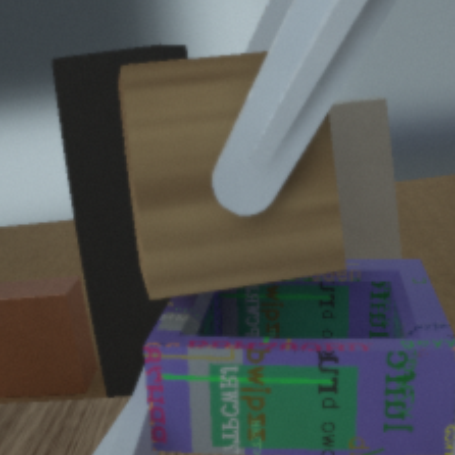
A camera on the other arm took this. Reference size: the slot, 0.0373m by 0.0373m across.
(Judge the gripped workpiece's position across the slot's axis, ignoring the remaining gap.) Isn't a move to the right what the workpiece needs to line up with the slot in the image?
Yes
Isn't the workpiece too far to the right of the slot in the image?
No
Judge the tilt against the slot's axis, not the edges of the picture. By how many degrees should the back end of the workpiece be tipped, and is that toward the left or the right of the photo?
7°, toward the right.
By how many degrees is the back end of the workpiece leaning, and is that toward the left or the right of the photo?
7°, toward the left.
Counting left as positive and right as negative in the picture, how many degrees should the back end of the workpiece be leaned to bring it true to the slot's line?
-7°
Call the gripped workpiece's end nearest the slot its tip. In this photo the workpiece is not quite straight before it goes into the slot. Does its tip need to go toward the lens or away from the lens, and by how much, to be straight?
Away from the lens, 6°
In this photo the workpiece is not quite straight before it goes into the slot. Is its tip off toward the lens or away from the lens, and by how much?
Toward the lens, 6°
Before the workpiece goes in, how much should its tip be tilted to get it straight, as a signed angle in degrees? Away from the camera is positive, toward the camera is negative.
+6°
